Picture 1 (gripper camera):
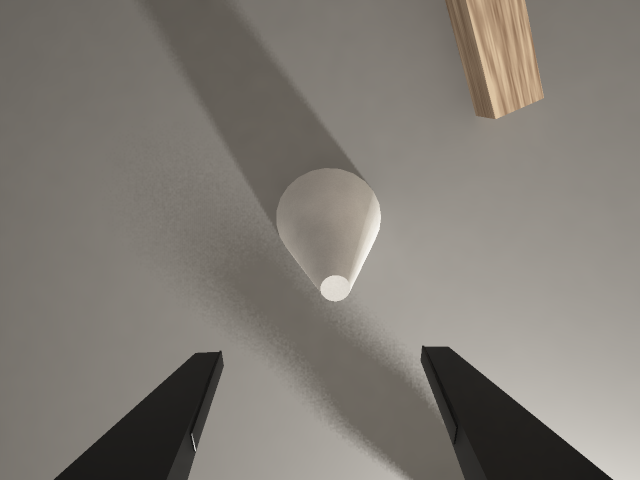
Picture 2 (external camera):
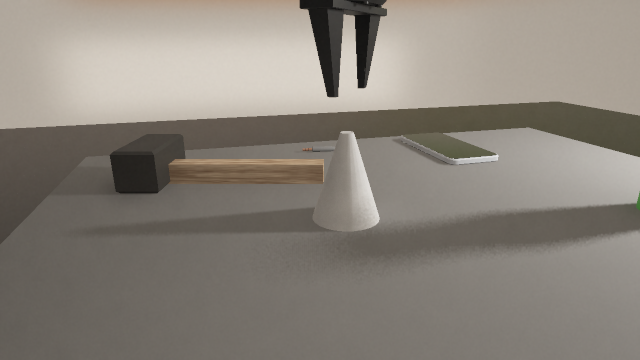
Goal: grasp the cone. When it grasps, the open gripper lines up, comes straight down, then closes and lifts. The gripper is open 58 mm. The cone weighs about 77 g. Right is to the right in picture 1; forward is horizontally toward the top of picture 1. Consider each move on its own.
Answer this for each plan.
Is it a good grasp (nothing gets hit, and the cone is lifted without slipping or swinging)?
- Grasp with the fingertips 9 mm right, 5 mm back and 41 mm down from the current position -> No
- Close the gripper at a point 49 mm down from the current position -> Yes
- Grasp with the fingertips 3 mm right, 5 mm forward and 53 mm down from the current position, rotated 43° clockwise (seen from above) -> Yes
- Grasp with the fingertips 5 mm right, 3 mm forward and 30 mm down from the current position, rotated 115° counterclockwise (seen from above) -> No
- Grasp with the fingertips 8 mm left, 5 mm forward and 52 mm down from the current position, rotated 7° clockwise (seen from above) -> Yes
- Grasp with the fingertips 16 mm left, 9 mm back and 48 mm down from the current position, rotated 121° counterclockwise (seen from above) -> No
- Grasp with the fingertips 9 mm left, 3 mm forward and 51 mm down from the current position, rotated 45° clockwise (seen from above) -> No
